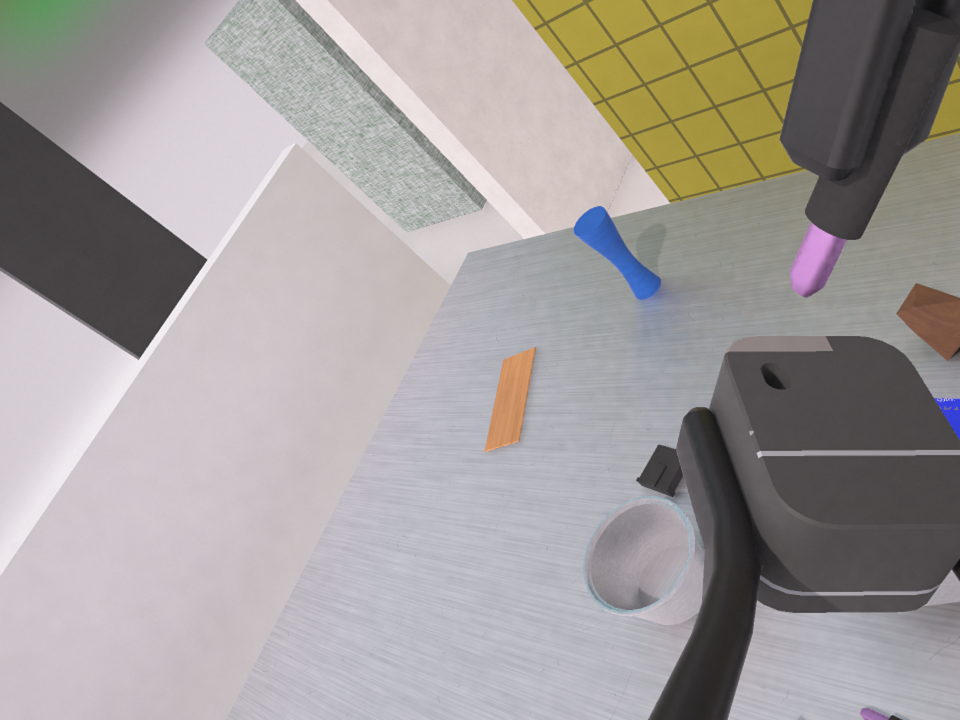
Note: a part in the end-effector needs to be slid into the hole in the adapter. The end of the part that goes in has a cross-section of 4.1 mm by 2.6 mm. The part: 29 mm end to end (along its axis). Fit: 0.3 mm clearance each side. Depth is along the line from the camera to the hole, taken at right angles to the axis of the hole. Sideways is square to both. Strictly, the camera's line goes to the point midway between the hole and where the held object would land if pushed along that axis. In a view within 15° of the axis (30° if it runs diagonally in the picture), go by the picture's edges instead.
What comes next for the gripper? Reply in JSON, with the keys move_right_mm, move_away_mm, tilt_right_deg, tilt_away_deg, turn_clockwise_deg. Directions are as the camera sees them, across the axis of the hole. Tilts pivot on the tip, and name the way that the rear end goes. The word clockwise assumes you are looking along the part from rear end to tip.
{"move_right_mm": 0.5, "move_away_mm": -1.1, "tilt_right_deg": -4, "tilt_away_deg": 0, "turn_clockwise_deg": 30}
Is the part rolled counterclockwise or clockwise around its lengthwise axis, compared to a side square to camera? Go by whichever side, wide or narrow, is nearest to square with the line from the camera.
Clockwise
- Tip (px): (801, 290)
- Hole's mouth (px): (776, 375)
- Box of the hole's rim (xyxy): [760, 362, 791, 389]
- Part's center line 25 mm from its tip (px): (903, 69)
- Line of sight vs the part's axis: 56 degrees
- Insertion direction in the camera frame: [-0.01, 0.74, 0.67]
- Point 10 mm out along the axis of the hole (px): (799, 309)
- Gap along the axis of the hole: 12 mm
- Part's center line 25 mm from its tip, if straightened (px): (880, 64)
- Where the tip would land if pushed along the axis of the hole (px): (773, 368)
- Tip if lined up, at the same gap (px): (803, 297)
